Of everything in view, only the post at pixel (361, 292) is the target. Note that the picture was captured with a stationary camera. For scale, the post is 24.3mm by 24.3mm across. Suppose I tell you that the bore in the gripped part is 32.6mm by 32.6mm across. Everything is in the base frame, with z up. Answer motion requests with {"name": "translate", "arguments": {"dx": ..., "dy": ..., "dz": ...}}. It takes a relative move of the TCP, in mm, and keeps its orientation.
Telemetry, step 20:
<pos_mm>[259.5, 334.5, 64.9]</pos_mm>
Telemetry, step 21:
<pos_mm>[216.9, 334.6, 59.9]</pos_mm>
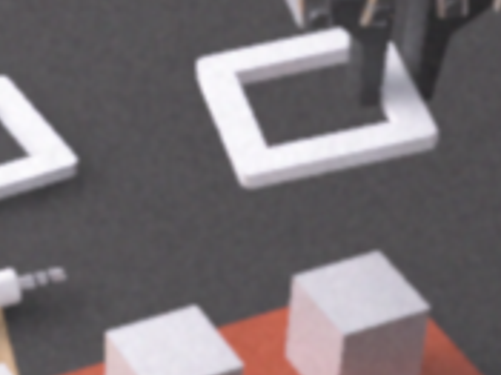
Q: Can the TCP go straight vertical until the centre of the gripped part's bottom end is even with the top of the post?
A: {"name": "translate", "arguments": {"dx": 0.0, "dy": 0.0, "dz": -29.2}}
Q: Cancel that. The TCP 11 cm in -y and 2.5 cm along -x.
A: {"name": "translate", "arguments": {"dx": -25.0, "dy": -110.0, "dz": 0.0}}
